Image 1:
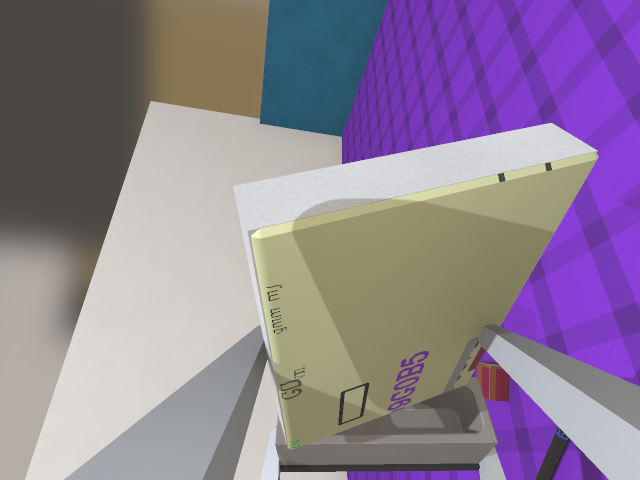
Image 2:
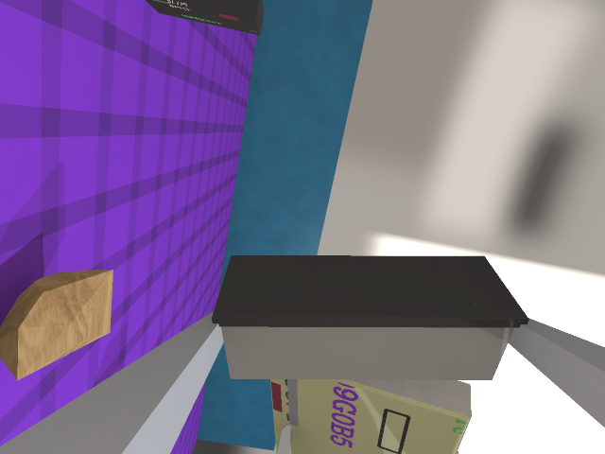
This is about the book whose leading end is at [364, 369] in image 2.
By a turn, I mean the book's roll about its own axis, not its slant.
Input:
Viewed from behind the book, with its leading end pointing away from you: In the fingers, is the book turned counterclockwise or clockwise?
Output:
Counterclockwise
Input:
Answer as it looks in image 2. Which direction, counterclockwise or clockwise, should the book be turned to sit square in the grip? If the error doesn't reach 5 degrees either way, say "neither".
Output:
Counterclockwise
